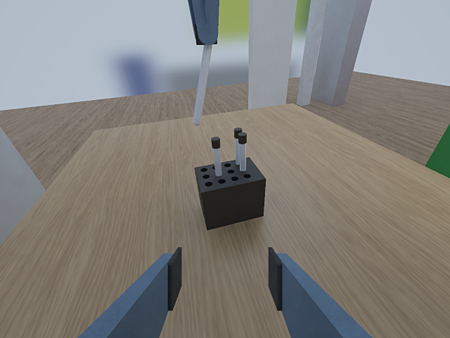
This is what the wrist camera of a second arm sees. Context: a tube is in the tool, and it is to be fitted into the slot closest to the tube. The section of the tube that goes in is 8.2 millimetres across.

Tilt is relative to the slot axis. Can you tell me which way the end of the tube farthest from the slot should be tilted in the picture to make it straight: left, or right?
Left

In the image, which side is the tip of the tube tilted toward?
Left

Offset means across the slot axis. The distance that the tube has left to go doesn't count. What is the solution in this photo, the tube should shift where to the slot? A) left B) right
B

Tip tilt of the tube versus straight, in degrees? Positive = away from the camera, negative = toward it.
-12.0°

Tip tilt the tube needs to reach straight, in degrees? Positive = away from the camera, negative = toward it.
+12.0°

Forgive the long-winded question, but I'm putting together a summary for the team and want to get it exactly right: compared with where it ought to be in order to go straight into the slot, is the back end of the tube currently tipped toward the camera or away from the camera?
Away
